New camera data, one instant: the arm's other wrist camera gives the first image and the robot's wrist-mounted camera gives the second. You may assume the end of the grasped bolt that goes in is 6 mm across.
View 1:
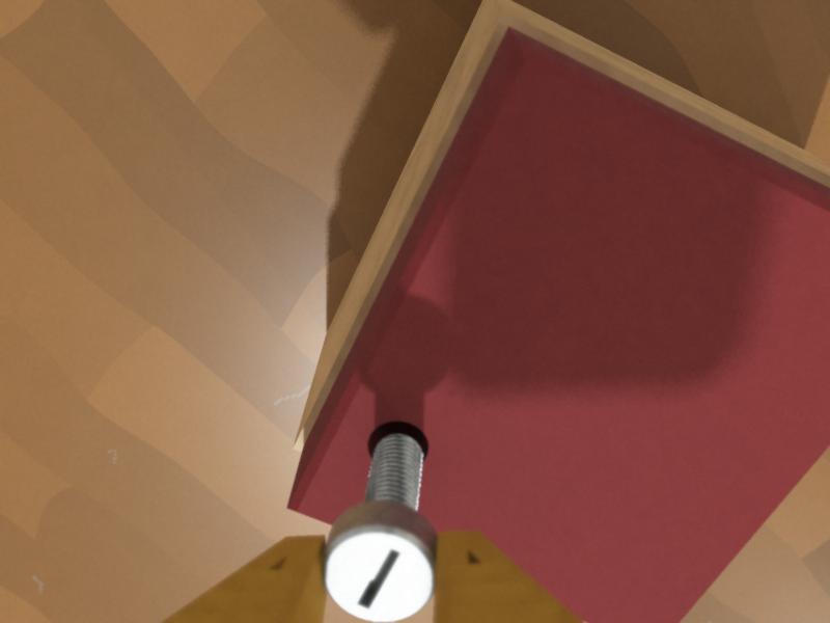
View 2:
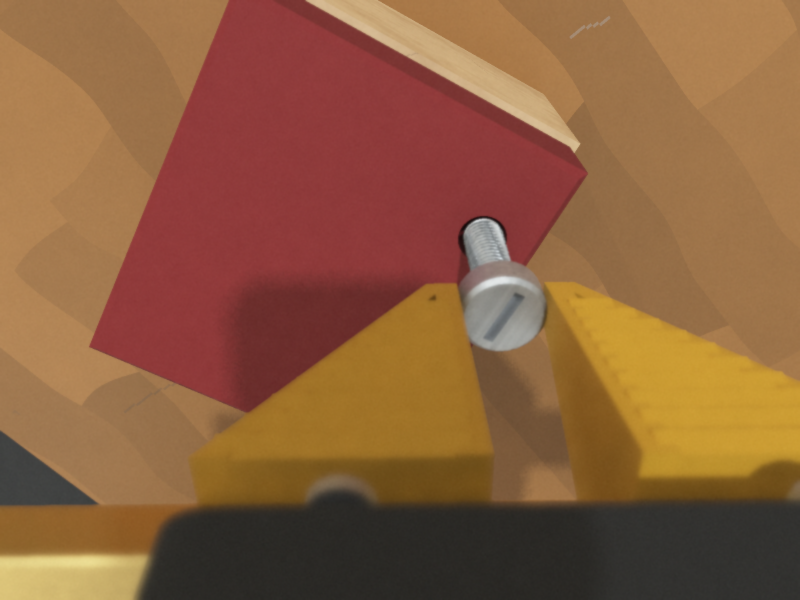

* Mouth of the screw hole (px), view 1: [398, 446]
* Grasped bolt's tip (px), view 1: [398, 453]
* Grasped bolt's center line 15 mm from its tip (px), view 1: [386, 529]
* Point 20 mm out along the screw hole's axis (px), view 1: [387, 564]
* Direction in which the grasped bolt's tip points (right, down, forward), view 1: [0.06, -0.36, 0.93]
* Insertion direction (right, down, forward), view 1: [0.03, -0.43, 0.90]
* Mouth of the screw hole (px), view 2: [482, 238]
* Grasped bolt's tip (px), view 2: [482, 235]
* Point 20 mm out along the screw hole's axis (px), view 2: [496, 299]
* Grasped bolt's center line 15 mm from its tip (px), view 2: [495, 286]
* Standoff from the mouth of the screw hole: 0.4 mm
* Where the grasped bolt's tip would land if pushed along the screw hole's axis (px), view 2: [482, 234]
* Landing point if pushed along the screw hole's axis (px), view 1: [398, 452]
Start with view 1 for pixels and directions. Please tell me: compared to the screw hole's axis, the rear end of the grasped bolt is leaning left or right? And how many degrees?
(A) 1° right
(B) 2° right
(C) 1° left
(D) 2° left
D
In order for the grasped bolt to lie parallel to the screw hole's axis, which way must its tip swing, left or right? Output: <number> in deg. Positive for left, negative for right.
+2
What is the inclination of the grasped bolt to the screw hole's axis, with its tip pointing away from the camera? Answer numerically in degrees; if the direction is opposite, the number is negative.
+4
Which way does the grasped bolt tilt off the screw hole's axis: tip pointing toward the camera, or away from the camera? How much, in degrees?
4° away
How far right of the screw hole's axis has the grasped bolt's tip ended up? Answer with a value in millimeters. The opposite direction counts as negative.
+0.1
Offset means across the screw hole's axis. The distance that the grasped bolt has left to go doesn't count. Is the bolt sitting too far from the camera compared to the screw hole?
Yes
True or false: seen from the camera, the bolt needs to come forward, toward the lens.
True
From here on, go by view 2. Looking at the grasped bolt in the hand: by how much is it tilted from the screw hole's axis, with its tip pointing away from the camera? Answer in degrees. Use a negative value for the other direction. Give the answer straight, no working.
-5
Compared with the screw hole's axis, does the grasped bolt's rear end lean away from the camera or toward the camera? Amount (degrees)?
5° away
